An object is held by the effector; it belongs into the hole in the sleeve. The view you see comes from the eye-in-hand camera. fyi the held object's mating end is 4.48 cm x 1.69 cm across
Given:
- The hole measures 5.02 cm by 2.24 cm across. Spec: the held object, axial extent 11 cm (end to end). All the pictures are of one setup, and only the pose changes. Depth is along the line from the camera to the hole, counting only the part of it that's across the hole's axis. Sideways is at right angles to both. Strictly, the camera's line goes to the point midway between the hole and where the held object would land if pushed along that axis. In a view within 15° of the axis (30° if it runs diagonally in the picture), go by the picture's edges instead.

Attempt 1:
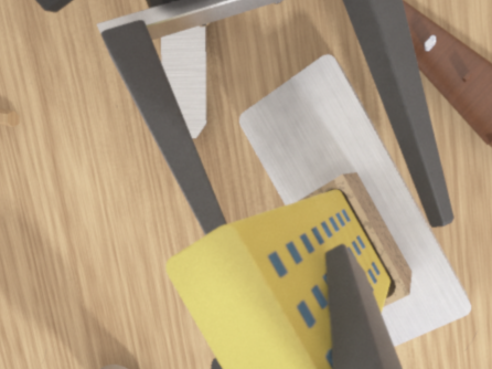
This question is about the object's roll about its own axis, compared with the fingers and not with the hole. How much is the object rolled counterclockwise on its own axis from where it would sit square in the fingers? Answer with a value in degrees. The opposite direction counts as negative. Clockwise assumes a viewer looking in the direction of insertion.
0

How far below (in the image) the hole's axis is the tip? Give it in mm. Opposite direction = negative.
-2.4

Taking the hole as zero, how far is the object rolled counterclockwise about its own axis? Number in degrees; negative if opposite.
0

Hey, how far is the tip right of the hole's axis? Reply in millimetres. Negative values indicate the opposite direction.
0.4

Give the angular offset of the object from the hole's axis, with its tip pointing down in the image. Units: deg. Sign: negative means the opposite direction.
0
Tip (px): (347, 245)

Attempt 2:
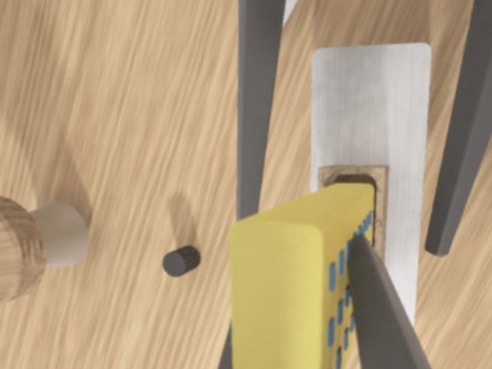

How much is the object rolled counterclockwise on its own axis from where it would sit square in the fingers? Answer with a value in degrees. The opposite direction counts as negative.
-31

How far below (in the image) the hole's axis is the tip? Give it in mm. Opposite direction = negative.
0.5

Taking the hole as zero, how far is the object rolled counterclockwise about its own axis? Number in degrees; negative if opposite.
0

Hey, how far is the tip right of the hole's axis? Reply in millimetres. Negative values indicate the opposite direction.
2.2

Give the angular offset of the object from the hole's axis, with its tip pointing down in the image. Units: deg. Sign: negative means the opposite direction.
0
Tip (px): (351, 239)

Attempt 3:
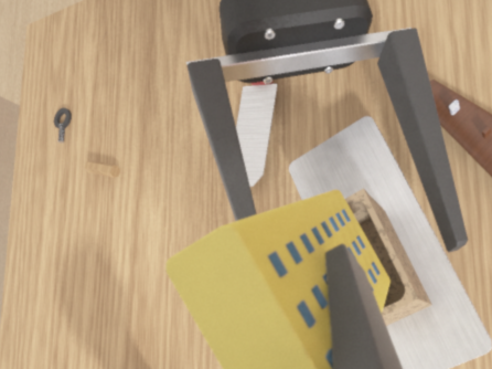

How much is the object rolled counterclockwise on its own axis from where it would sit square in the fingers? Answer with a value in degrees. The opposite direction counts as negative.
0

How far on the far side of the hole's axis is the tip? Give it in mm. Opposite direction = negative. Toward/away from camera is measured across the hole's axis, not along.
1.3

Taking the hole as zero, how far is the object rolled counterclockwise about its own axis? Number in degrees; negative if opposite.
0

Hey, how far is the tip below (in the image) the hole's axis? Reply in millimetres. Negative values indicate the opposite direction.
-1.0

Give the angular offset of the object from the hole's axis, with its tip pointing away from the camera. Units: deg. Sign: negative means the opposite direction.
18
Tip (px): (347, 245)

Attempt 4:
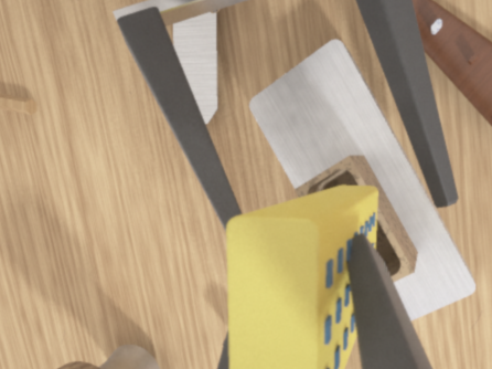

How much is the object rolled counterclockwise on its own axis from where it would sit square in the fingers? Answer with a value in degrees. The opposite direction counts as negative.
-31

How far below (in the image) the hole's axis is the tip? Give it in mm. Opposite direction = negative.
3.0

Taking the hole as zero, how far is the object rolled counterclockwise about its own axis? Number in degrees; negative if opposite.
-31

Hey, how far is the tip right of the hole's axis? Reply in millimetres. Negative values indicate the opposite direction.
2.4

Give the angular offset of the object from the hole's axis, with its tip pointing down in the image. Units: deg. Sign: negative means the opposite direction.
1
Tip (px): (354, 241)

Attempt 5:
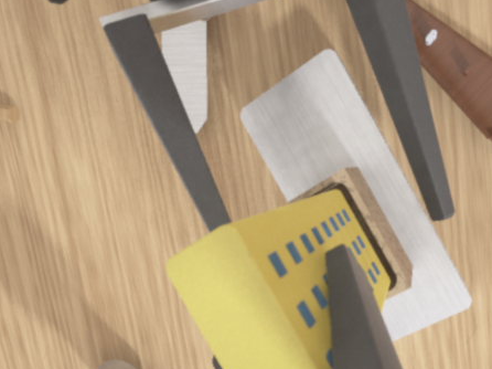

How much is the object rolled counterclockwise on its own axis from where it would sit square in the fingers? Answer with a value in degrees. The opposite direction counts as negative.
0

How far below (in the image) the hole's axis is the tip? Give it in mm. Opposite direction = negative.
0.0

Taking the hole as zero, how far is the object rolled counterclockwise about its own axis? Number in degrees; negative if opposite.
0

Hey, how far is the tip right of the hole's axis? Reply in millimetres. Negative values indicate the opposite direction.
0.0

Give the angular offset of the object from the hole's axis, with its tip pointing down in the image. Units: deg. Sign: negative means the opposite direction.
0
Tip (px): (347, 245)

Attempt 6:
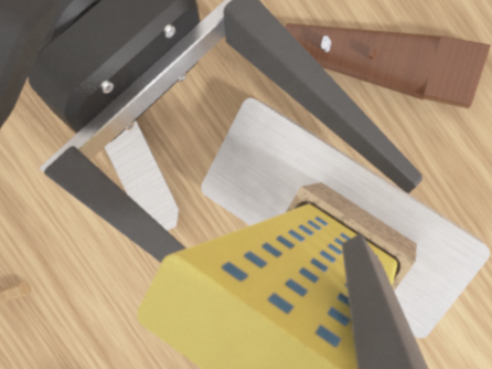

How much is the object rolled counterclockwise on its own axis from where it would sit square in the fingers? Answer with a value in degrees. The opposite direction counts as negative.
28

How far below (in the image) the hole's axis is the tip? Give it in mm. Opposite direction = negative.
-1.2

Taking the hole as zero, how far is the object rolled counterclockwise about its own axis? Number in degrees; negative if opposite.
0

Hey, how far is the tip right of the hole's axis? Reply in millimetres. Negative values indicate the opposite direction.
1.1

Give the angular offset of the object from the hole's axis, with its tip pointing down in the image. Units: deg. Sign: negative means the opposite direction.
0
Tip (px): (341, 248)
